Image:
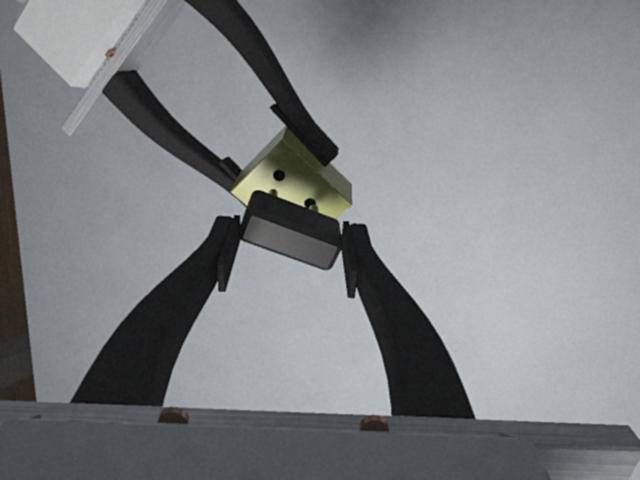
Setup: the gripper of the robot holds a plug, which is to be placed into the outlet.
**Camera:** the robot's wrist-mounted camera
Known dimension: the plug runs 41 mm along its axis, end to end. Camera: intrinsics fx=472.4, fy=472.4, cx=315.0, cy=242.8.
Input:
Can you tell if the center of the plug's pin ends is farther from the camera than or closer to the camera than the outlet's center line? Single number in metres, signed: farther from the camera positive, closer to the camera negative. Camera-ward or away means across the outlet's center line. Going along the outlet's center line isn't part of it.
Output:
0.0019

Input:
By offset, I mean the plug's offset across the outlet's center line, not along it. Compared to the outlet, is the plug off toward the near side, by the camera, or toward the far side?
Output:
Toward the far side, 1.9 mm.

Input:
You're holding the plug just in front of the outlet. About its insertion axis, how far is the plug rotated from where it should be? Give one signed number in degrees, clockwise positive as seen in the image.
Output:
-21.6°

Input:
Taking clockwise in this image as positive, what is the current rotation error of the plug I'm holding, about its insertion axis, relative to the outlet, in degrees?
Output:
-21.6°

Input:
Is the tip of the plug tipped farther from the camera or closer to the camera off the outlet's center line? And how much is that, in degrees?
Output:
4.3° farther

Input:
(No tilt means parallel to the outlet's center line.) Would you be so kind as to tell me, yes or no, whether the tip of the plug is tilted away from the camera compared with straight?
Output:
Yes

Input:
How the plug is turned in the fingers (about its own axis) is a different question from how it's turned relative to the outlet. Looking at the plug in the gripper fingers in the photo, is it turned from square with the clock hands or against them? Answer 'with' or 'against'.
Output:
with

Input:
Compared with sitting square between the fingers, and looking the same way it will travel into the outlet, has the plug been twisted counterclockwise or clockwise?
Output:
clockwise

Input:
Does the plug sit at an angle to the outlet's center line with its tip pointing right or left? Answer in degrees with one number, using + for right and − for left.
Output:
-3.0
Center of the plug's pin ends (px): (293, 201)
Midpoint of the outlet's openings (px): (294, 189)
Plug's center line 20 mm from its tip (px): (292, 219)
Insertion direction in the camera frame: [0.05, -0.50, 0.86]
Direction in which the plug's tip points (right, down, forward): [-0.01, -0.45, 0.89]
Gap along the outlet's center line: 0.0076 m
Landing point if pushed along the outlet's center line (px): (295, 194)
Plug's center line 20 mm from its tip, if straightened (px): (289, 222)
